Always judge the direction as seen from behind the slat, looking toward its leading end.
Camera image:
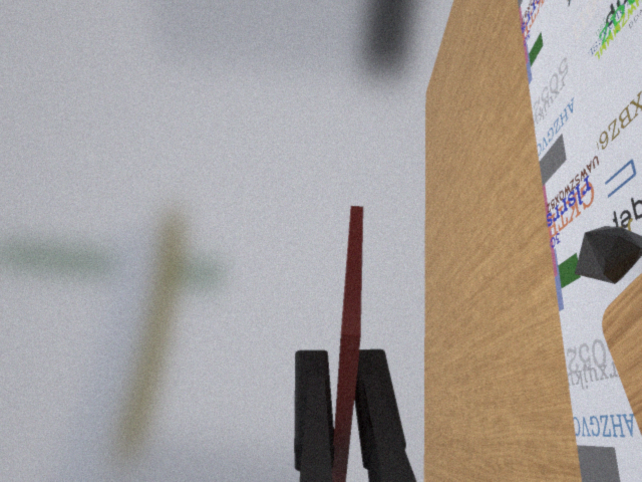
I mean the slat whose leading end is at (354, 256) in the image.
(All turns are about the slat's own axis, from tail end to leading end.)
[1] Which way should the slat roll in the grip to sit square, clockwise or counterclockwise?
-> clockwise
